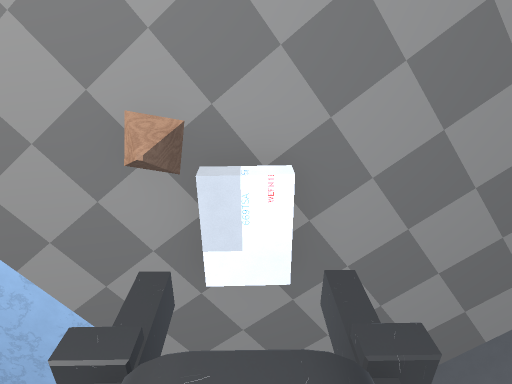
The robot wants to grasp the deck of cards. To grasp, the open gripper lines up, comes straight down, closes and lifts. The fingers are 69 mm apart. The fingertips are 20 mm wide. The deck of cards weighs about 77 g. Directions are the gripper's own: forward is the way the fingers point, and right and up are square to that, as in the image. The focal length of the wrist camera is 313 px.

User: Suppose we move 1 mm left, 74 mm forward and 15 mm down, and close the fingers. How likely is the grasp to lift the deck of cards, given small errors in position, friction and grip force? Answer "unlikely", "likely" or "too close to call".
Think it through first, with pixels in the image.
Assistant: Open fingertips: (197, 230) and (295, 230)
Their height above the table: 11 mm
Way in: clear.
The fingers overlap it by 6 mm from their tips.
Width at the pads: 62 mm
Once gripped, the pads press on it head-on.
Weight: about 77 g
Center of mass: (247, 228), 0 mm horizontally from the middle of where it's gripped
The pads can hold that.
Answer: likely
